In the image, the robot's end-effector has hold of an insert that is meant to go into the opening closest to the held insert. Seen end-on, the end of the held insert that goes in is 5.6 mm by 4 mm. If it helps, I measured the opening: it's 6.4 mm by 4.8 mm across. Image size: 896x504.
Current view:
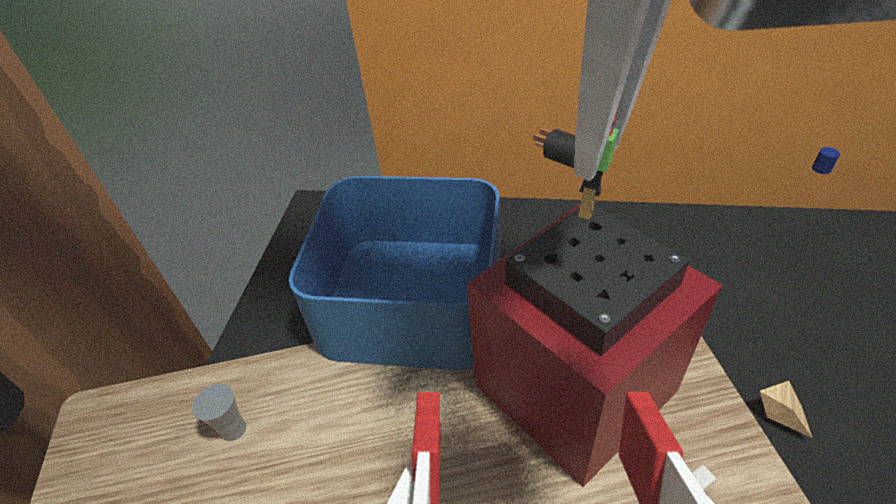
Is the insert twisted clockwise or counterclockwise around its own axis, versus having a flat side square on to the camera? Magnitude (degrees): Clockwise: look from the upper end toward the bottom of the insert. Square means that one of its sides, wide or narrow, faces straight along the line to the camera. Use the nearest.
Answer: Unclear from this view: probably between 30 deg clockwise and 0 deg. I'd look again from closer, or from another side.
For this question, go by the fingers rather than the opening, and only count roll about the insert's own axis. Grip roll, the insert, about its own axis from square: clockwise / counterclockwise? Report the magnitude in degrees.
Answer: Unclear from this view: somewhere between 4 deg clockwise and 26 deg counterclockwise. A closer look or another angle would help.
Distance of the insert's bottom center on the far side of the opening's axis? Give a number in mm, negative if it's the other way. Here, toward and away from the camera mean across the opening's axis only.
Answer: 0.2
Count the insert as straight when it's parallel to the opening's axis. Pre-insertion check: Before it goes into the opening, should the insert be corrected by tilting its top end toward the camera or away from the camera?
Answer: Its top end should be tilted 6° toward the camera.
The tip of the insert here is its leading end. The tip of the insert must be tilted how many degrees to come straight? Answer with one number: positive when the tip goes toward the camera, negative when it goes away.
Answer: -6°
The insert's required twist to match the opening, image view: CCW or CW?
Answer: CW
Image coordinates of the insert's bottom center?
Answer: (585, 215)
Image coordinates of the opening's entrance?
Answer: (576, 276)
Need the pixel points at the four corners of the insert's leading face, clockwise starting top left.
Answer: (580, 212), (591, 215), (589, 219), (578, 216)
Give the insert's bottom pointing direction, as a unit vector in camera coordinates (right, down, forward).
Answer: [-0.01, 0.76, 0.65]
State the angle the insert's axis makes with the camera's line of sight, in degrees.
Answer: 55
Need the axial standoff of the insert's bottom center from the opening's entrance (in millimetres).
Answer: 42.0
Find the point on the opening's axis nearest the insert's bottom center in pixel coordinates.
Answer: (584, 216)
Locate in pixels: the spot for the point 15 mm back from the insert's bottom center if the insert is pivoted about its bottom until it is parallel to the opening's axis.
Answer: (588, 190)
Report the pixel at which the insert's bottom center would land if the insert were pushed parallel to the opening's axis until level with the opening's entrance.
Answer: (576, 276)
